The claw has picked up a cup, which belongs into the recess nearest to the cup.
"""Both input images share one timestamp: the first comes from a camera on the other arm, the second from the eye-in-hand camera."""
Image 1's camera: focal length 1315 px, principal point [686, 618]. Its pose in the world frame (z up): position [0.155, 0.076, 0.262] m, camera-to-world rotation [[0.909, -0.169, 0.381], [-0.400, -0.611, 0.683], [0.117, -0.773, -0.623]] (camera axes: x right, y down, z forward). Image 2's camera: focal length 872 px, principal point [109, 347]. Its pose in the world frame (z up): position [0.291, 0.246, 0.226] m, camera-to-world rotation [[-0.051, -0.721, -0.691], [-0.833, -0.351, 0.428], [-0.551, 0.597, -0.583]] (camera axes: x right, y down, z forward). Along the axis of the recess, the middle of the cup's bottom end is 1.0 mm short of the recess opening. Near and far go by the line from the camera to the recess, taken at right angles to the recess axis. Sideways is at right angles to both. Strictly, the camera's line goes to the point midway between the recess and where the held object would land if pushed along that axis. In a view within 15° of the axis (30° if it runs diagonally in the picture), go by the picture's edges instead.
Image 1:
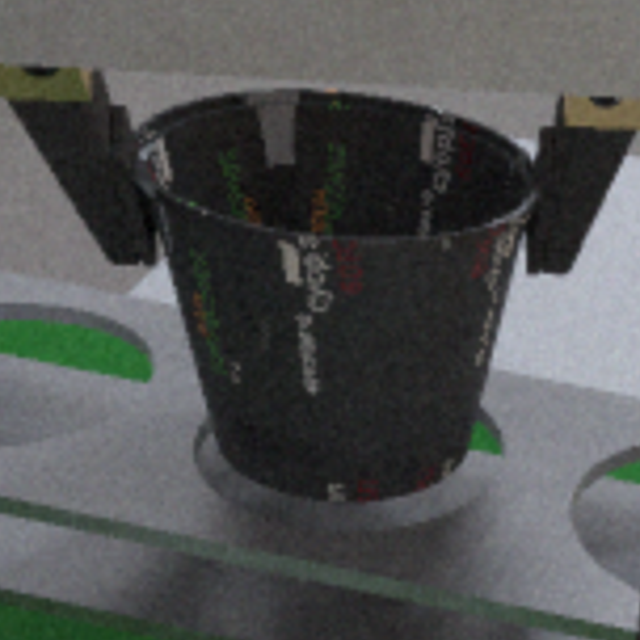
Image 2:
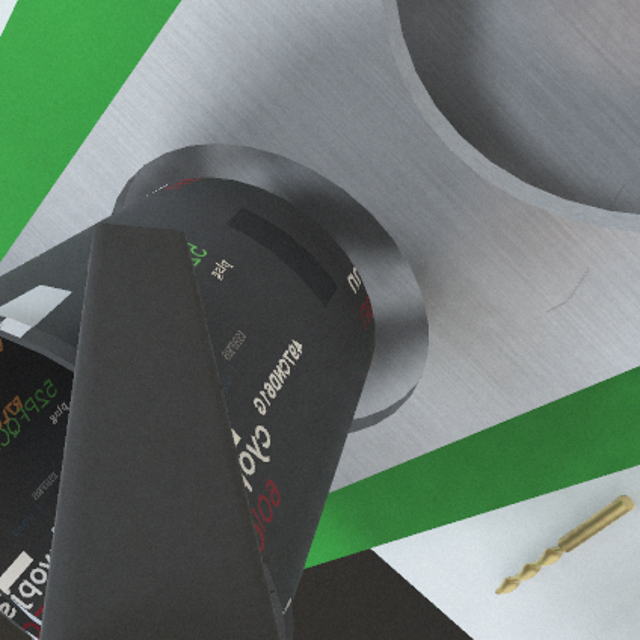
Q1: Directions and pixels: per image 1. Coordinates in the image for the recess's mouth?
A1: [352, 443]
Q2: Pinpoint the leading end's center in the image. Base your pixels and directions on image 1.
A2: [345, 433]
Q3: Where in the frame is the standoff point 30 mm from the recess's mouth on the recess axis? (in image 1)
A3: [345, 295]
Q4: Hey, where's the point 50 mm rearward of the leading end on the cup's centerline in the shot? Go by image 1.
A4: [343, 171]
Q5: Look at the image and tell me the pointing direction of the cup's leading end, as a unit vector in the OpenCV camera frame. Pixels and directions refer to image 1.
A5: [-0.15, 0.77, 0.61]
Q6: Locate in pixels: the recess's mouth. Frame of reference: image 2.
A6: [252, 303]
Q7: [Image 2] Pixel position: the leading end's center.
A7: [236, 306]
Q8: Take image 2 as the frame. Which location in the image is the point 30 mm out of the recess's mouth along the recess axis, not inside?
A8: [157, 423]
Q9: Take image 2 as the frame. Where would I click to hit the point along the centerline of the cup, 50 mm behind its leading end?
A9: [59, 517]
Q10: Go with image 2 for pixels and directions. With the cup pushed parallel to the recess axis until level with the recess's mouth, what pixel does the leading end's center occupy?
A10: [239, 302]
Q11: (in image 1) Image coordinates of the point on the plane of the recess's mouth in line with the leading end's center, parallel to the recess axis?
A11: [345, 437]
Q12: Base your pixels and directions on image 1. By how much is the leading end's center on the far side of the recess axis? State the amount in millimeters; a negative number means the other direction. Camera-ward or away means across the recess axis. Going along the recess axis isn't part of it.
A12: 2
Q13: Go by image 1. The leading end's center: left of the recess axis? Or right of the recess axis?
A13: Left
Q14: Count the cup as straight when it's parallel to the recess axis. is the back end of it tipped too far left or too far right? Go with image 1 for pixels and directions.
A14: right
